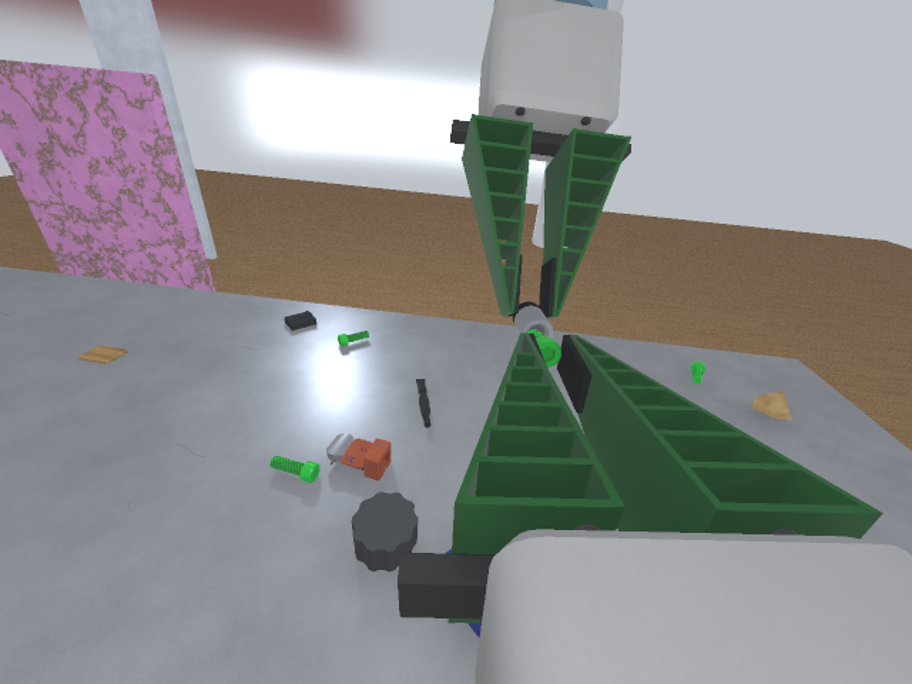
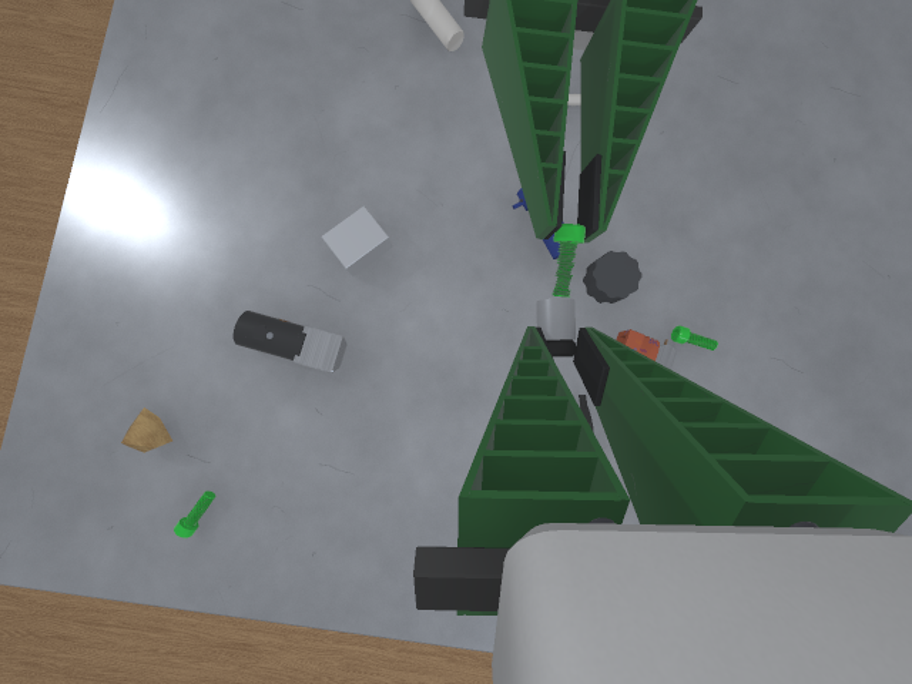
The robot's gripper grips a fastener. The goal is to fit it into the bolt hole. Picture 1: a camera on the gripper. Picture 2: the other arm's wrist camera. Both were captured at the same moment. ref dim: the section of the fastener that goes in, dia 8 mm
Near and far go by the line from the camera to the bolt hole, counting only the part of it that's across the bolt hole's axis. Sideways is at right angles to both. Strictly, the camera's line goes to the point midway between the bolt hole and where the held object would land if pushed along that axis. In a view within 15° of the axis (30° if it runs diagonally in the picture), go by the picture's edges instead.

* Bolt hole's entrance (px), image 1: [537, 334]
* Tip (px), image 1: [533, 336]
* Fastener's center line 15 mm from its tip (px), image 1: [539, 344]
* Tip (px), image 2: [561, 296]
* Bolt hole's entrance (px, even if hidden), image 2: [555, 301]
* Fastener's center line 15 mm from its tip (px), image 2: [565, 261]
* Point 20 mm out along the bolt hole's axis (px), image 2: [554, 255]
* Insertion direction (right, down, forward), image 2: [0.01, 1.00, -0.04]
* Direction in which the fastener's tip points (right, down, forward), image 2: [-0.08, 0.98, 0.19]
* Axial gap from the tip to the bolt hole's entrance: 2.0 mm
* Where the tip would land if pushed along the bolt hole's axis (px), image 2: [561, 301]
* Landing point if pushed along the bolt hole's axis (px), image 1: [532, 334]

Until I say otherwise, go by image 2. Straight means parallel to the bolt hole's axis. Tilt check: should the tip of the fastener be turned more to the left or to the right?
right

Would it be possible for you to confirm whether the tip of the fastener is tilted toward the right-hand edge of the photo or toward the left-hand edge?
It is tilted toward the left-hand edge.

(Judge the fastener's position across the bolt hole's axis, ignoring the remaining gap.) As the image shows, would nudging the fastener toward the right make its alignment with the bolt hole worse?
Yes

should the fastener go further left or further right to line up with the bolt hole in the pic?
further left

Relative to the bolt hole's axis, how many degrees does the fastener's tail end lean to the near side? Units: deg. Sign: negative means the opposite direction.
11

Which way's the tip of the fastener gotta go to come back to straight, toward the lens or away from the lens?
Toward

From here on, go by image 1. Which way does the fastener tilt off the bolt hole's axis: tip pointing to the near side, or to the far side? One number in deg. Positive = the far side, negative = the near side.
14

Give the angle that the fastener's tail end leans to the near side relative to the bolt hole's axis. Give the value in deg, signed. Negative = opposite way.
14
